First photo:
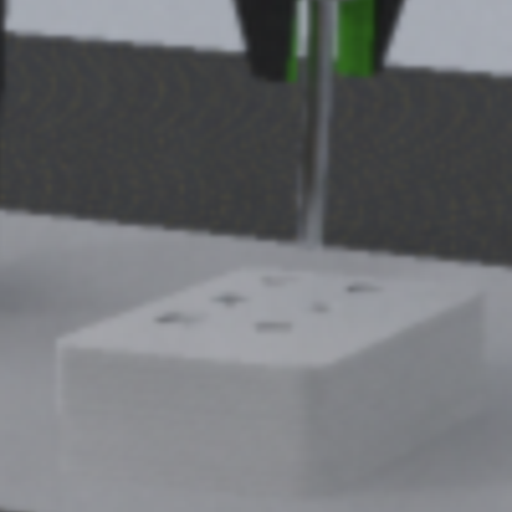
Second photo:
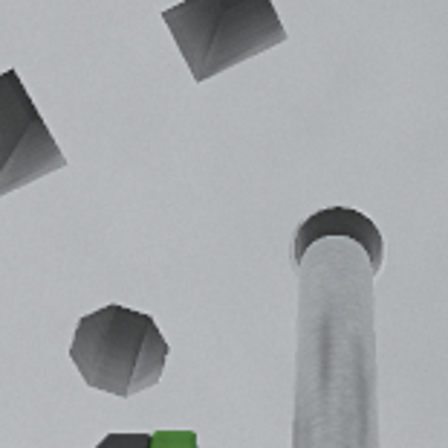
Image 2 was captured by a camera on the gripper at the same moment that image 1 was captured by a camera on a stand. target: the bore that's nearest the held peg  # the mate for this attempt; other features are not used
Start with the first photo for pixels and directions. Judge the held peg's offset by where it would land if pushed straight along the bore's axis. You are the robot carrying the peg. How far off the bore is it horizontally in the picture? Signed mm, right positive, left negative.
-2.1 mm
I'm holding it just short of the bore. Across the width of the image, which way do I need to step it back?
To the right.
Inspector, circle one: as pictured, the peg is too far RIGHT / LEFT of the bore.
Left
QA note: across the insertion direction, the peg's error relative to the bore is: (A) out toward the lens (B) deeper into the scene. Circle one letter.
B
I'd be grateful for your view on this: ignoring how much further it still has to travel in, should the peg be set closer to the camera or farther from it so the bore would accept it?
closer
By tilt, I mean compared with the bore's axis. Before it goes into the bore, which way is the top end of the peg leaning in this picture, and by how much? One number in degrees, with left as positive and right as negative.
-3°
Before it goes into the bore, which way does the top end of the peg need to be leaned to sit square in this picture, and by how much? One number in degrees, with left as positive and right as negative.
3°
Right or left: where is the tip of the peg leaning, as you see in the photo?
left
